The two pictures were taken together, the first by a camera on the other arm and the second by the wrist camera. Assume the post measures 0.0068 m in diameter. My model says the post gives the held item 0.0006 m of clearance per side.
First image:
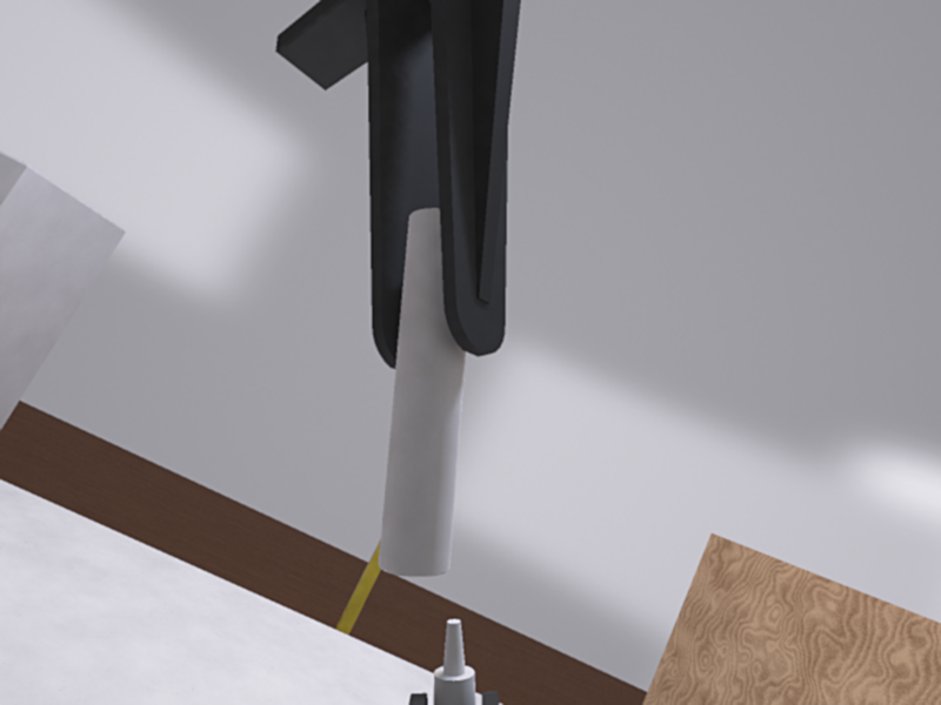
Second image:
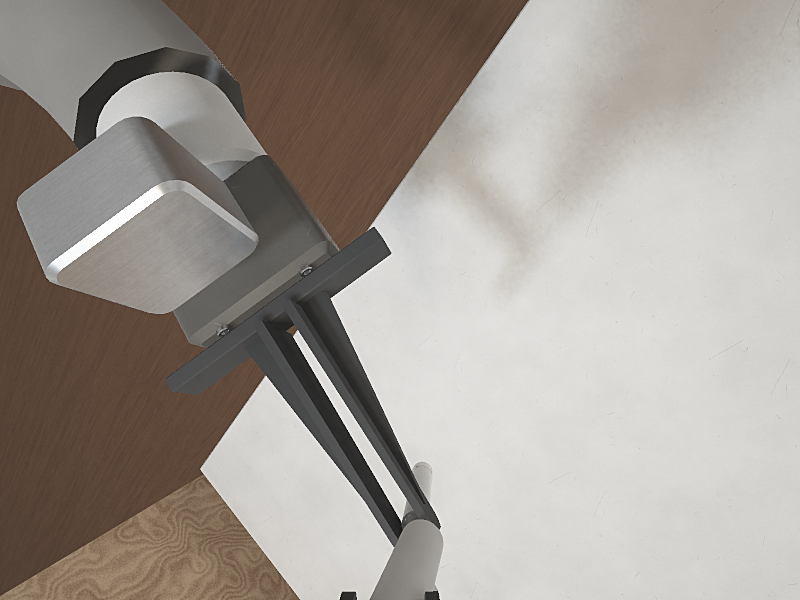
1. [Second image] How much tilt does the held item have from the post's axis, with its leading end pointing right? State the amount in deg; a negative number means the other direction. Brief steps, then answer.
Leading end at (421, 541)
20 mm back along its center line: (408, 580)
If it were straight, that would be at (418, 581)
The difference has a component of 10.3 px left
At about 4.88 px/mm, that's 10.3 / 4.88 = 2.1 mm
Its back end leans asin(2.1 / 20) = 6° that way, so its leading end points right
Answer: 6

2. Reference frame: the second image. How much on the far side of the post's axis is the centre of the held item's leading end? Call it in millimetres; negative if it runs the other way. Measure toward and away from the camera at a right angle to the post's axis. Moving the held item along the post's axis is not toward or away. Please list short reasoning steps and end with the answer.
The second image: leading end at (421, 541), post at (412, 551)
The first image: leading end at (414, 567), post at (453, 621)
Let g be the gap along the axis, d the offset away from the second image's camera, and s the offset to the right in the second image
s ≈ 2.2 mm
In the second image it looks -2.5 mm out along the axis: 0.38 g + 0.92 d - 0.02 s = -2.5
In the first image it looks 7.5 mm out along the axis: 0.96 g + 0.19 d + 0.19 s = 7.5
Solving: g = 8.6 mm, d = -6.2 mm
Answer: -6.2
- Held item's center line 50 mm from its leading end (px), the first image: (440, 248)
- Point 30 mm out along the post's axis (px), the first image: (452, 425)
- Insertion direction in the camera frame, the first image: [0.01, 0.98, -0.18]
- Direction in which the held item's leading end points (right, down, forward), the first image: [-0.07, 0.99, -0.12]
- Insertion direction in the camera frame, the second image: [0.08, 0.10, 0.99]
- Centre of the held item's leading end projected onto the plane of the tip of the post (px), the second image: (423, 528)
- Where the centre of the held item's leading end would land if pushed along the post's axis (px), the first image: (413, 628)

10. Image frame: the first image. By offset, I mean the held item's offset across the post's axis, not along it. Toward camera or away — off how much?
2.8 mm toward the camera.

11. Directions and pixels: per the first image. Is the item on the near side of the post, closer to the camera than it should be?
Yes

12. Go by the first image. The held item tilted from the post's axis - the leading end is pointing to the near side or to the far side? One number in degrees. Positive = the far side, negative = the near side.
4

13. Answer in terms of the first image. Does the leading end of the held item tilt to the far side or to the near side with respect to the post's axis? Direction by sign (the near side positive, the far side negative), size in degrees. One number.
-4
